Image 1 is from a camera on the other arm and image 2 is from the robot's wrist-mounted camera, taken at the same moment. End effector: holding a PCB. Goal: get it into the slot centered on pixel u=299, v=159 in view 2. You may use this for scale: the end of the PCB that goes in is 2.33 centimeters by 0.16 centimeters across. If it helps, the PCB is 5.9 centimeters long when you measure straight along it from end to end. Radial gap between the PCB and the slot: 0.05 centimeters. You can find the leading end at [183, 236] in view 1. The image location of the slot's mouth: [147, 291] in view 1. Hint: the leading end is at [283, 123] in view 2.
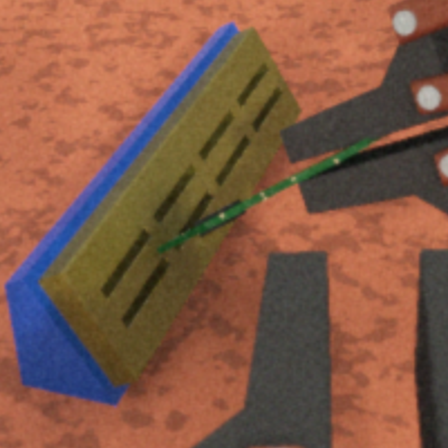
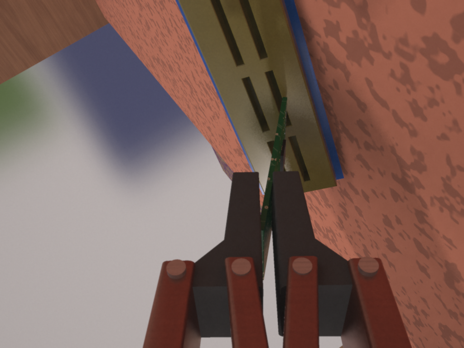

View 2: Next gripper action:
Swing the PCB's tail end 7° right, pivoting on its leading end. Turn it 17° counterclockwise, as seen from its tail end. Move the PCB 0.005 m right and 0.020 m farther from the camera. Then push it straight in.

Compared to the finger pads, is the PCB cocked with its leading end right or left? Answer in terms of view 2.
Right
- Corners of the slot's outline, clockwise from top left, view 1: [164, 255], [170, 264], [128, 328], [121, 319]
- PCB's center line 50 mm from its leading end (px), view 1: [351, 149]
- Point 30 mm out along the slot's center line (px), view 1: [255, 256]
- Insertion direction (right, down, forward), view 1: [-0.83, 0.26, 0.49]
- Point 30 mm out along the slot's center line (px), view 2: [303, 218]
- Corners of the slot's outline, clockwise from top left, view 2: [288, 137], [295, 135], [310, 180], [304, 181]
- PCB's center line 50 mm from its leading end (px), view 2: [265, 230]
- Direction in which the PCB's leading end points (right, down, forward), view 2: [0.18, -0.69, 0.70]
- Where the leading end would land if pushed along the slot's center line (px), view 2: [283, 120]
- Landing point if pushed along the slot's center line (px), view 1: [178, 238]

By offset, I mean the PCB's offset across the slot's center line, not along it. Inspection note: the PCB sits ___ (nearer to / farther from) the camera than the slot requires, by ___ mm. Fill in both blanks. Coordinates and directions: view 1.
Farther from, 18 mm
